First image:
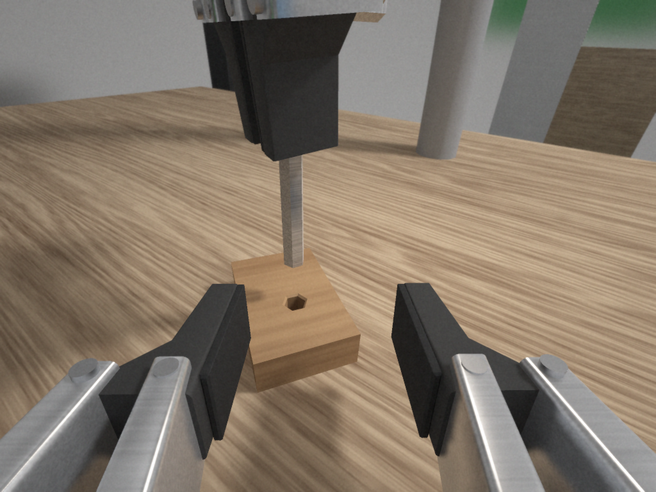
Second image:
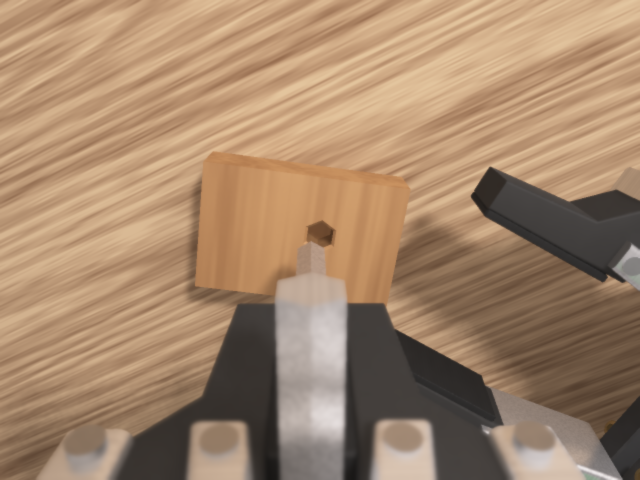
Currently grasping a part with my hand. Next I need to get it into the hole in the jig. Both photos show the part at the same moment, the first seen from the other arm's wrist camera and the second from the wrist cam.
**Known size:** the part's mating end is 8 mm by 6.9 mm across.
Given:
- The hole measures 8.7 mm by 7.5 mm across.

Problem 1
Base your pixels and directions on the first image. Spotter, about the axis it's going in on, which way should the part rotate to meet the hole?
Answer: Clockwise
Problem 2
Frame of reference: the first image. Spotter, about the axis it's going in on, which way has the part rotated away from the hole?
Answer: Counterclockwise
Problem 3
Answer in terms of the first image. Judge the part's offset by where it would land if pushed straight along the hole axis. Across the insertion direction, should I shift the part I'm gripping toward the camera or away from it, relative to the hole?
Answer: I should shift it toward the camera.
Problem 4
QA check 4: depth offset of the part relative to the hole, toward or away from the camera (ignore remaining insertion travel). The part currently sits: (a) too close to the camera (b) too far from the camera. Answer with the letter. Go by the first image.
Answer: b
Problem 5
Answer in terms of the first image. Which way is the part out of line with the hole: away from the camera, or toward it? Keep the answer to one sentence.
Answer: It is out of line away from the camera.
